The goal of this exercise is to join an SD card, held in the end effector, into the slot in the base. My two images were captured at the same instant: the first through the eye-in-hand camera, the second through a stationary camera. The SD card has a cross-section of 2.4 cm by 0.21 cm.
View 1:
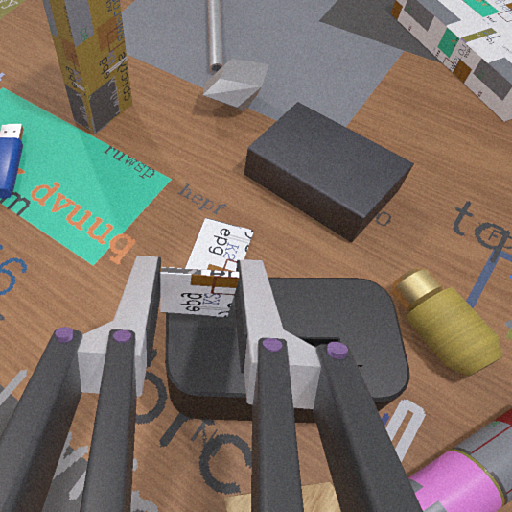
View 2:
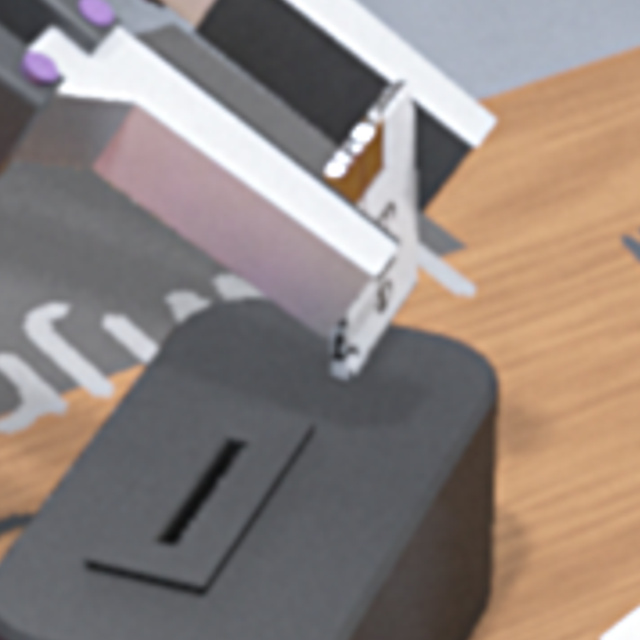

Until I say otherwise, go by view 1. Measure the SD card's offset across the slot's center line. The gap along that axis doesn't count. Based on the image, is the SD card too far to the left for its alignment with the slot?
Yes
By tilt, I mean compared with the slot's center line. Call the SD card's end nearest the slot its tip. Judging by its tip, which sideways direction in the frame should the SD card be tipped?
Right
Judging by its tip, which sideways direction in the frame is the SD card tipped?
Left
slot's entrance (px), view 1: (302, 341)
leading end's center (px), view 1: (193, 312)
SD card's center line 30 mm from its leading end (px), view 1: (199, 275)
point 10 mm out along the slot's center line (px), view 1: (308, 330)
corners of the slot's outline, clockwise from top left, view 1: (266, 337), (338, 338), (339, 345), (266, 344)
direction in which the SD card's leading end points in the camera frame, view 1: [0.06, 0.49, 0.87]
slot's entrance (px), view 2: (202, 488)
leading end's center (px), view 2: (376, 331)
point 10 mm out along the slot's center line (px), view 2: (201, 422)
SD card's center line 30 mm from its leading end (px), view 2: (369, 138)
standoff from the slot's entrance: 2.7 mm
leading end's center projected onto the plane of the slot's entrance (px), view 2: (375, 348)
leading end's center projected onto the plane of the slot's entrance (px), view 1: (193, 315)
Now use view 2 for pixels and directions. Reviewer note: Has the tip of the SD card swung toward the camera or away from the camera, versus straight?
The tip has swung 2° away from the camera.
